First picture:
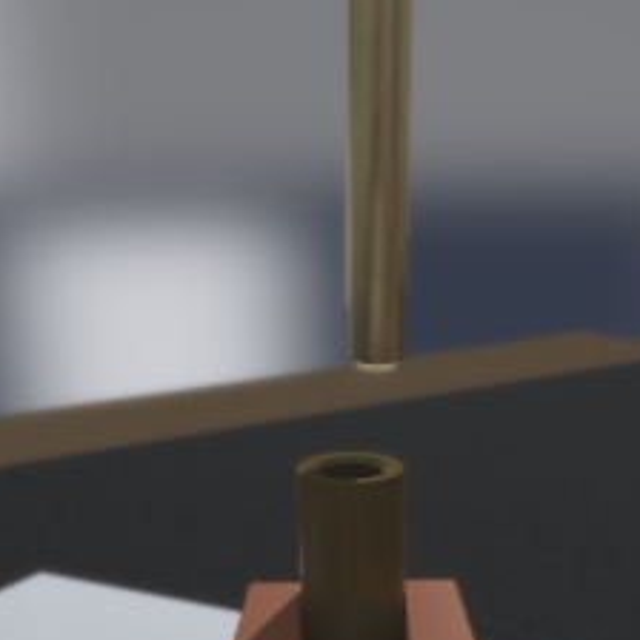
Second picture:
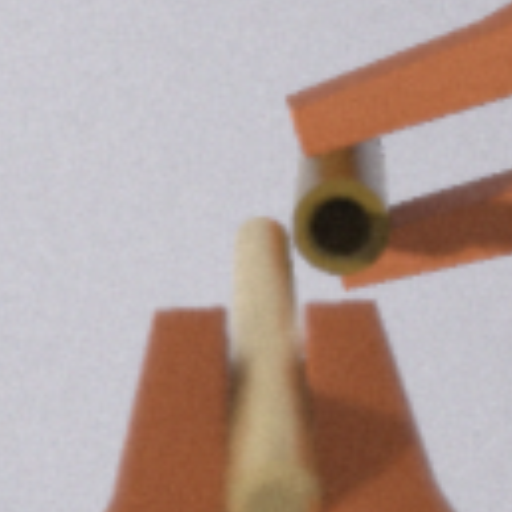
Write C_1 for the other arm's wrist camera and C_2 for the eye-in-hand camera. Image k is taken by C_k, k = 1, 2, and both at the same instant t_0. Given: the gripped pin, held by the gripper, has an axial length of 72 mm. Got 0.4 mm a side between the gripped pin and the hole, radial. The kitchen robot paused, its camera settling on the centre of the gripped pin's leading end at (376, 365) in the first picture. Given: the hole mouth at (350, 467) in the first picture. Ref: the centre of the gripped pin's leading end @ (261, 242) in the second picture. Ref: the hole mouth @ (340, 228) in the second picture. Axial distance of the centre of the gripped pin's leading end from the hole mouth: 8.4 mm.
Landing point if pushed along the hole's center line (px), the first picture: (377, 445)
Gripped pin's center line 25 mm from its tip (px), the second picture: (265, 307)
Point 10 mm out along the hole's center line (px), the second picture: (340, 253)
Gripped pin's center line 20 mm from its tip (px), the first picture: (378, 154)
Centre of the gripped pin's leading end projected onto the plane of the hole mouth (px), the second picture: (265, 221)
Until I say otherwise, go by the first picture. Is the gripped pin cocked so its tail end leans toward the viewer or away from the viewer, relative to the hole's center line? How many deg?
Toward, 3.8°
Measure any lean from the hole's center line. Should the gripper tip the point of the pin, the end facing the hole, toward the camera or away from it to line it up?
Toward the camera
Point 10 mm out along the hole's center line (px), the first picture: (348, 366)
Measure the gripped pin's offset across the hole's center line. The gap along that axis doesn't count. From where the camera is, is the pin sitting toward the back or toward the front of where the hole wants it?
back
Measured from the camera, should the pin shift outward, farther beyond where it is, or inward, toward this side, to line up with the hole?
Inward
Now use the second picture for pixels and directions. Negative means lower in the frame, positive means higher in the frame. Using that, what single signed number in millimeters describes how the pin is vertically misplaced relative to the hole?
+0.7 mm
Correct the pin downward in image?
Yes
